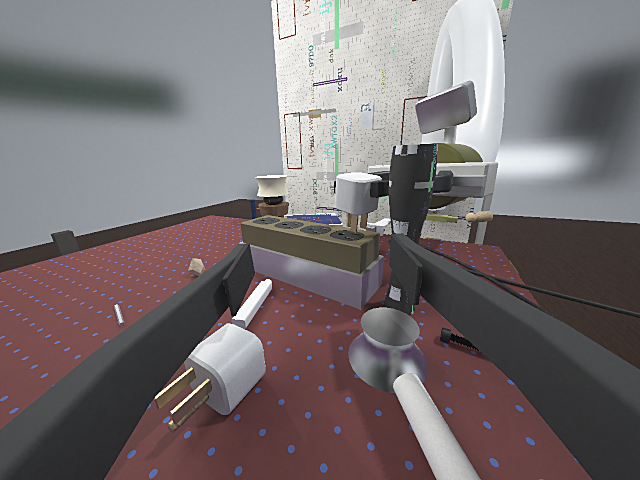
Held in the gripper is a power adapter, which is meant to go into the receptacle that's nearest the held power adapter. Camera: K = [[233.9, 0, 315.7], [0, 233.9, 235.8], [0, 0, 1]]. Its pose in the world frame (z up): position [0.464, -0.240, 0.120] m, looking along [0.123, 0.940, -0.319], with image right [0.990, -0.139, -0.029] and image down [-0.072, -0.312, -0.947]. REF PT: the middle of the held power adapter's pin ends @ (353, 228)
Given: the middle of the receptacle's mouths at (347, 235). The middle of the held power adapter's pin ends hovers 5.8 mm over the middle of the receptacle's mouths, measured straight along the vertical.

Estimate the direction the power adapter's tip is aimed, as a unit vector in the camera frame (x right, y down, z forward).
[-0.02, 0.91, 0.42]

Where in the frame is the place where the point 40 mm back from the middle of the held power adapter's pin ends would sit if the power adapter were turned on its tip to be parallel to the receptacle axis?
(354, 182)

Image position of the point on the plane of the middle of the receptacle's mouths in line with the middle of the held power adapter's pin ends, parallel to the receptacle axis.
(353, 234)

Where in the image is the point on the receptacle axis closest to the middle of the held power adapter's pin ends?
(347, 228)

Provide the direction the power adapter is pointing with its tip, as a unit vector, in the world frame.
[-0.04, 0.12, -0.99]

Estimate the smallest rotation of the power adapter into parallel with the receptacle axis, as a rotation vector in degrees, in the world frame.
[-7, -2, 0]

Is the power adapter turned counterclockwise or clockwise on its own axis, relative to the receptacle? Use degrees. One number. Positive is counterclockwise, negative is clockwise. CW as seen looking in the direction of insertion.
-14

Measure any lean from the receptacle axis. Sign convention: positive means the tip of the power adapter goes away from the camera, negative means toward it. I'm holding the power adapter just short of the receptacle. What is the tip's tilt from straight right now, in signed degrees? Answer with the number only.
6

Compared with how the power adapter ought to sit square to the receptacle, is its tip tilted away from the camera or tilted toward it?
Away from the camera

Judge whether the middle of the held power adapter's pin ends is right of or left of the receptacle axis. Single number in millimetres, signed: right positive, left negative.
5.7

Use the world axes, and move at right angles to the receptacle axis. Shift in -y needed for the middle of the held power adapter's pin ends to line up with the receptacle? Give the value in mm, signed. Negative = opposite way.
0.3

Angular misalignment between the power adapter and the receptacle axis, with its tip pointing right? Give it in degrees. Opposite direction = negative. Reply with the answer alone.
-4

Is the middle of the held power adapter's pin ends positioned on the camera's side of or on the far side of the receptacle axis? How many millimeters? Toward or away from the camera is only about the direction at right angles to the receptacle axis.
Hard to tell from this view: somewhere between 4.0 mm to the camera's side and 9.0 mm to the far side. I'd look again from closer, or from another side.

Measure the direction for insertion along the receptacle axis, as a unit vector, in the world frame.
[0.00, 0.00, -1.00]

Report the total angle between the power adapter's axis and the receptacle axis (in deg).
7 degrees
